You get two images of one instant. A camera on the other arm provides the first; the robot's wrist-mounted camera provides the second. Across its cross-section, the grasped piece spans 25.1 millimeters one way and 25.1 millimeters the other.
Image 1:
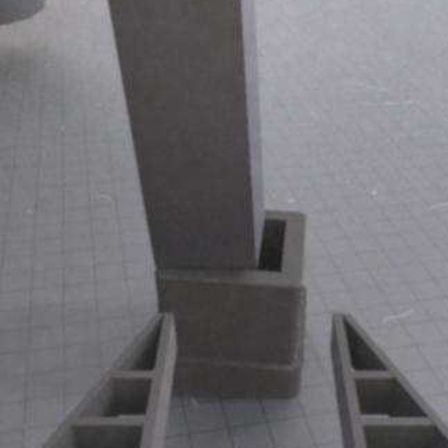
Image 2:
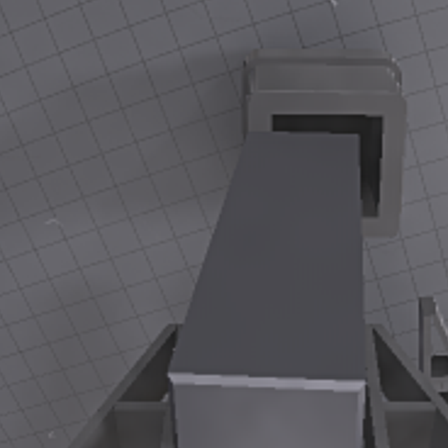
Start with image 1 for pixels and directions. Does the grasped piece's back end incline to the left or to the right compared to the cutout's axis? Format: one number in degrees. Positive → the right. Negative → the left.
-4
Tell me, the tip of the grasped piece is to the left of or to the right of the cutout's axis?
left
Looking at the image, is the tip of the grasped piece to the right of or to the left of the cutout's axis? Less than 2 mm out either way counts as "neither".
left
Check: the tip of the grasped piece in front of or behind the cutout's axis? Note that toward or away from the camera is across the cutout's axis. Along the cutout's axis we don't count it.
in front
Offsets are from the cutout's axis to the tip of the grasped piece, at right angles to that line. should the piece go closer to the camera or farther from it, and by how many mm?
farther from the camera, 2.7 mm
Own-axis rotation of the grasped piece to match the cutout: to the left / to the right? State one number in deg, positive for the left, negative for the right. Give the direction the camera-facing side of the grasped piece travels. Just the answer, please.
0
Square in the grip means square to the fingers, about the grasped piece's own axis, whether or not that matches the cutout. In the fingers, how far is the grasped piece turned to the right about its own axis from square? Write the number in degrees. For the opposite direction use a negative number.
0
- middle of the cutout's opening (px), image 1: (235, 241)
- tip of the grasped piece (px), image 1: (212, 243)
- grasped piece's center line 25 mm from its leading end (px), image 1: (203, 152)
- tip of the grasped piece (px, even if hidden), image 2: (302, 182)
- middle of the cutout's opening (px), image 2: (326, 166)
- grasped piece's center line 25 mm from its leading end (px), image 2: (296, 225)
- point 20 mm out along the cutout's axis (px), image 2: (331, 199)
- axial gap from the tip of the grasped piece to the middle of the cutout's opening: 1.1 mm
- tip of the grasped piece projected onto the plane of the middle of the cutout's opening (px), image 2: (302, 180)
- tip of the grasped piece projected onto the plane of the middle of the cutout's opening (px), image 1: (213, 246)
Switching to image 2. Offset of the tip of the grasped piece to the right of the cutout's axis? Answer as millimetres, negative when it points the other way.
-6.0
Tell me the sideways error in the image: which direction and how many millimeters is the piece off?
Left, 6.0 mm
